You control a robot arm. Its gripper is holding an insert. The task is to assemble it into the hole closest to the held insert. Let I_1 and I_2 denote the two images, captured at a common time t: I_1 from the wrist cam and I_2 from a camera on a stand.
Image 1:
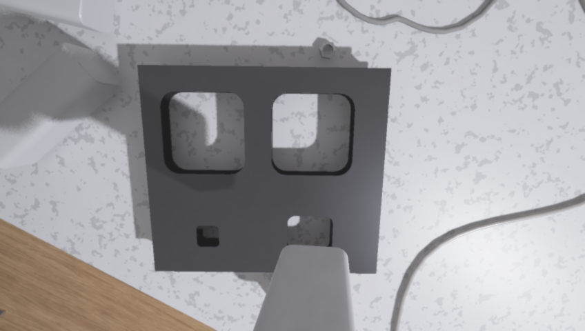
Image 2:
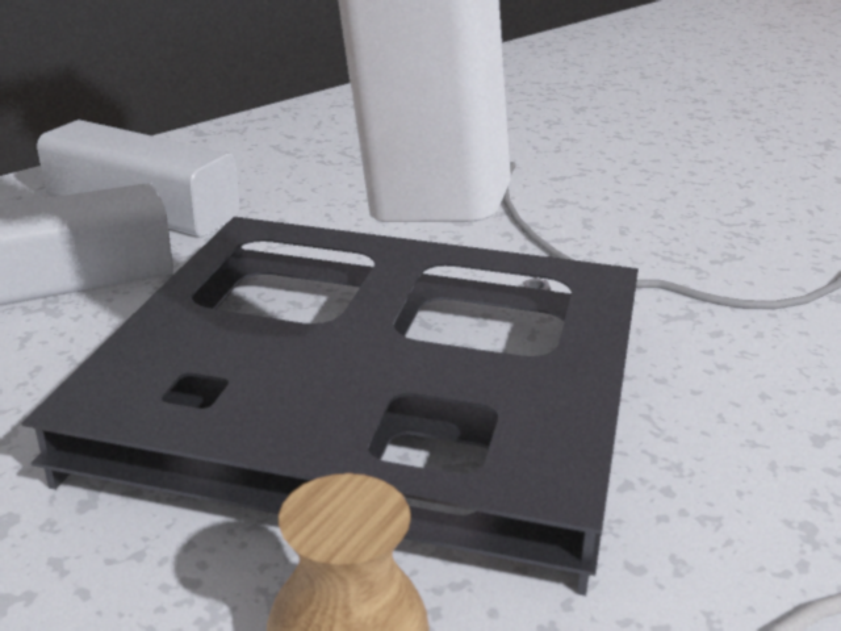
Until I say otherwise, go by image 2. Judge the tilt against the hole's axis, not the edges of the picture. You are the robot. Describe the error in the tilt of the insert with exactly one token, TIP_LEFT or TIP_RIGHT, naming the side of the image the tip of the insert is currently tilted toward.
TIP_RIGHT

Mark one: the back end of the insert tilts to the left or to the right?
left

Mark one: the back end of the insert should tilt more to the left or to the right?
right

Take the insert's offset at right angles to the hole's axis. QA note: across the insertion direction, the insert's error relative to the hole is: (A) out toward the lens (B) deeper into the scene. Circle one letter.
B

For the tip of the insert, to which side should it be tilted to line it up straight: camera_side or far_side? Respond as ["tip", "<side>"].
["tip", "far_side"]

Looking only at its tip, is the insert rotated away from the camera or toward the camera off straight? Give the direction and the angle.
Toward the camera, 2°
